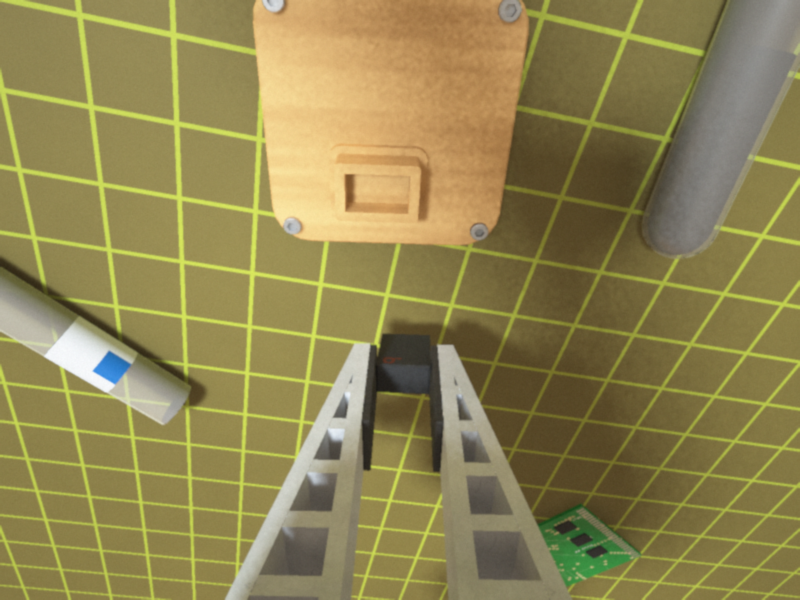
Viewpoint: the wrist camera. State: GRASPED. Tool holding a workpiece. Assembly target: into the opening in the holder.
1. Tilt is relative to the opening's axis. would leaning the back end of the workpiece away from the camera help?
yes
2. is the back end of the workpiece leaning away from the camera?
no
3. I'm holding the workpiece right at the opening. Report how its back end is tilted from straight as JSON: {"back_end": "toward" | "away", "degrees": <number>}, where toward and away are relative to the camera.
{"back_end": "toward", "degrees": 16}
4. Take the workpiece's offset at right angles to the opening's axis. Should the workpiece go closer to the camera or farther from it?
Closer
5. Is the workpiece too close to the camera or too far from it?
Too far
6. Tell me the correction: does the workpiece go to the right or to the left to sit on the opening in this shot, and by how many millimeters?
To the left, 8.4 millimeters
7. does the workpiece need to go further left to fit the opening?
yes
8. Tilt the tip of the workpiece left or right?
Left
